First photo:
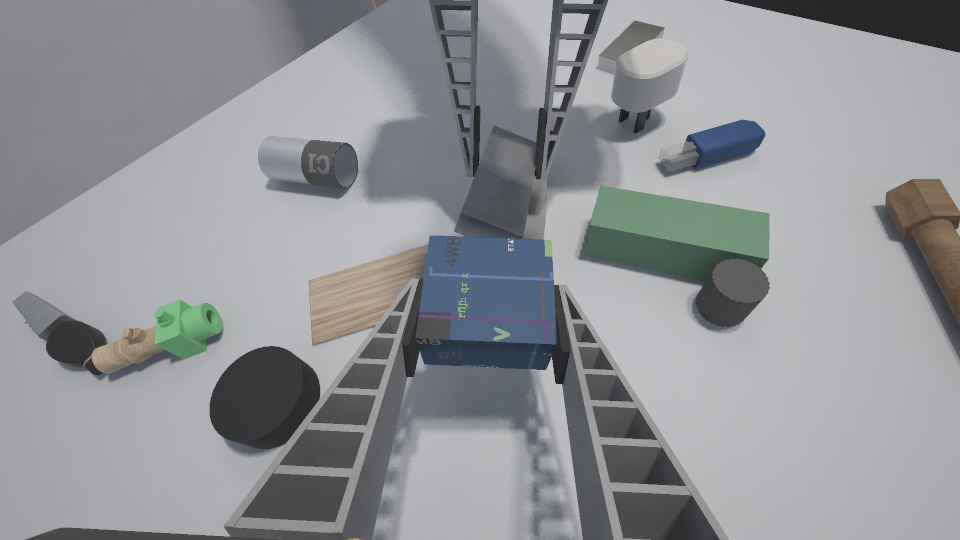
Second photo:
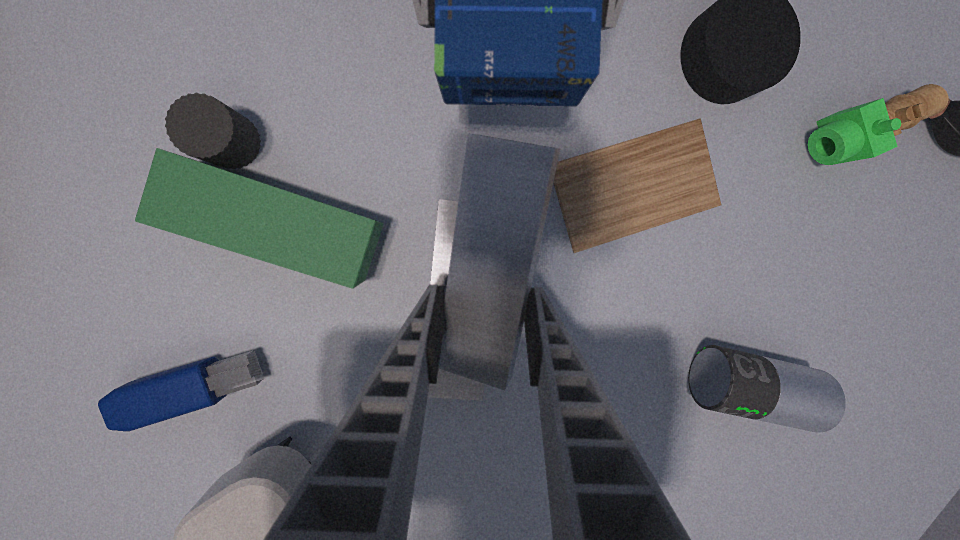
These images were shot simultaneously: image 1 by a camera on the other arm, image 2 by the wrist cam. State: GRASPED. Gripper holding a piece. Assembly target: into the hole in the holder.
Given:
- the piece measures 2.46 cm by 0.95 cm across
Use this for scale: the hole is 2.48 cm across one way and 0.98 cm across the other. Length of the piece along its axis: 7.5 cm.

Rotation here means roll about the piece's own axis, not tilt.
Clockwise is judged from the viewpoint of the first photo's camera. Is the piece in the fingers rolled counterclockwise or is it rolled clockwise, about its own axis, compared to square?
Clockwise
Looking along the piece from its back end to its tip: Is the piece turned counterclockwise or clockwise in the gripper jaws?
Counterclockwise
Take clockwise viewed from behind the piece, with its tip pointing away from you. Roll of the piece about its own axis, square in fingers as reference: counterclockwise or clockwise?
Counterclockwise
